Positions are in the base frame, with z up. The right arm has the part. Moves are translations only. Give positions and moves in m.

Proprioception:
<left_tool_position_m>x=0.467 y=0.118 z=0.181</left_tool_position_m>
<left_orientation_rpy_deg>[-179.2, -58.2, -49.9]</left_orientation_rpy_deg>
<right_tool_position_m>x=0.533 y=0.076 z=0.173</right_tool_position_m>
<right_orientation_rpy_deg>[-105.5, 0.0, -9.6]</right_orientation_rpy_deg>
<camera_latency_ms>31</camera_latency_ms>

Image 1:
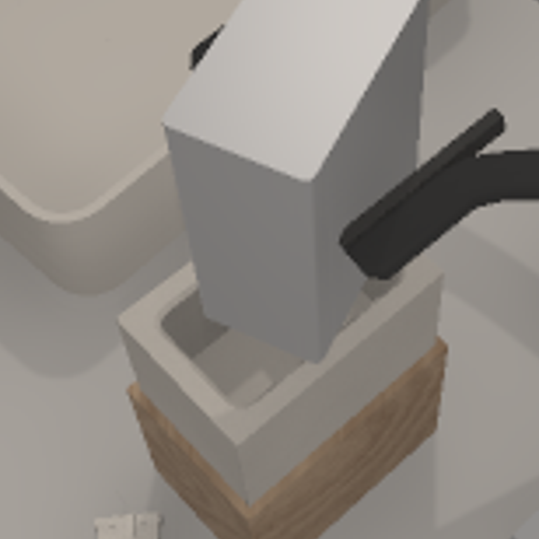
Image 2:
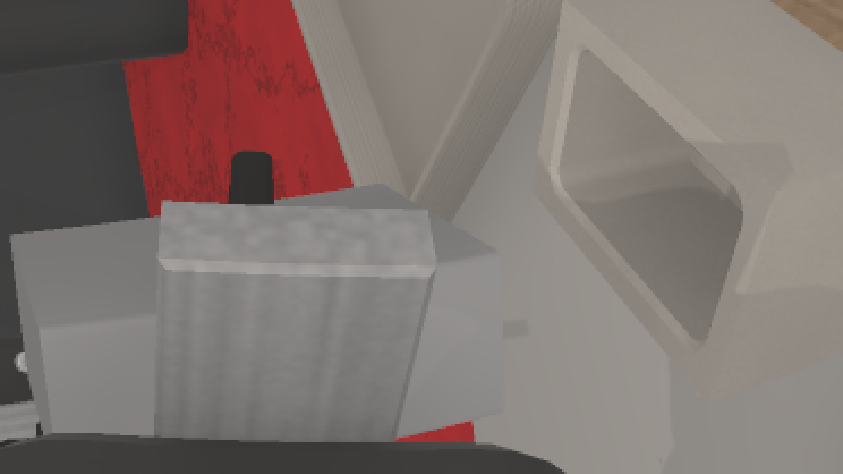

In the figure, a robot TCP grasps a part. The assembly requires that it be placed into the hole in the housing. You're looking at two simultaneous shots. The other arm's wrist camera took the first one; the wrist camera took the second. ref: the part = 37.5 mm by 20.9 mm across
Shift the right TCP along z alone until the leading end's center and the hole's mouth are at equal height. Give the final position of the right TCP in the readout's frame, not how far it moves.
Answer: x=0.533 y=0.076 z=0.144
